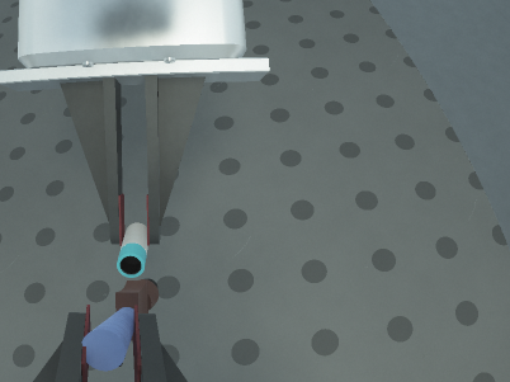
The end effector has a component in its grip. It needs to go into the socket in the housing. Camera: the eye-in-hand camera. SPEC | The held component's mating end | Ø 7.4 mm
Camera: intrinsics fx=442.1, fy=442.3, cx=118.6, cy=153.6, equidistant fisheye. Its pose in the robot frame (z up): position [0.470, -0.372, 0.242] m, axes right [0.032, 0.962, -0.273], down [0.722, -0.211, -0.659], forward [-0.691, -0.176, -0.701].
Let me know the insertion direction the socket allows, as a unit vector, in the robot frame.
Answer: [-0.83, 0.00, -0.55]

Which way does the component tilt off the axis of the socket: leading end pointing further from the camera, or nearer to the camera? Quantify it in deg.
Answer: Further, 17°

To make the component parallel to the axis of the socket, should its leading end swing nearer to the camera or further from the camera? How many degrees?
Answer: Nearer, 17°

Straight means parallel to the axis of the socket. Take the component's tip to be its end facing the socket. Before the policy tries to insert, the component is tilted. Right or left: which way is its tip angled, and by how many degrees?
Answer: Right, 8 degrees

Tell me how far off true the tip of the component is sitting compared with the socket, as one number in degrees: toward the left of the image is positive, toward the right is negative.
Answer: -8°

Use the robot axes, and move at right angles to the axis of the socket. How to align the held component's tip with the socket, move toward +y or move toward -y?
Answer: -y

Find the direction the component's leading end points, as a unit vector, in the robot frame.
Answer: [-0.61, 0.02, -0.79]

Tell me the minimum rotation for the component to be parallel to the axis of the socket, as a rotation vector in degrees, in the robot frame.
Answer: [-1, 18, 1]

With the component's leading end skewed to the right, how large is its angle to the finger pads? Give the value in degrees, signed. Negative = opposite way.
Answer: 13

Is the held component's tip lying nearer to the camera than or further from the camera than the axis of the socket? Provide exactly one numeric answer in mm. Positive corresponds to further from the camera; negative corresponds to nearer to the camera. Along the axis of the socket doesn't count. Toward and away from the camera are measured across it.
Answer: -4

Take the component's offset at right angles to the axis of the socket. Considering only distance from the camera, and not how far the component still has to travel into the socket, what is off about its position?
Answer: It is too close to the camera

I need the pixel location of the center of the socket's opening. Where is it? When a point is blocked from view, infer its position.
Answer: (130, 265)

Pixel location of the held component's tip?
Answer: (147, 288)

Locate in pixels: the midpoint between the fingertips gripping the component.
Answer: (111, 322)

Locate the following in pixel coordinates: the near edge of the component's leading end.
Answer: (149, 278)

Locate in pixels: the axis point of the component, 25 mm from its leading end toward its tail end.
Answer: (134, 307)

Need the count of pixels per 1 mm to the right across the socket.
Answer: 2.5

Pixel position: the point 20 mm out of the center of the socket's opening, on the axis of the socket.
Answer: (125, 291)

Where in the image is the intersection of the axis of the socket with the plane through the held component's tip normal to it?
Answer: (124, 295)

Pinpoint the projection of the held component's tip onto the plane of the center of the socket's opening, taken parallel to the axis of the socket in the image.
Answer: (151, 259)

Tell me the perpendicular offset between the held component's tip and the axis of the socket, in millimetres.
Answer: 9 mm
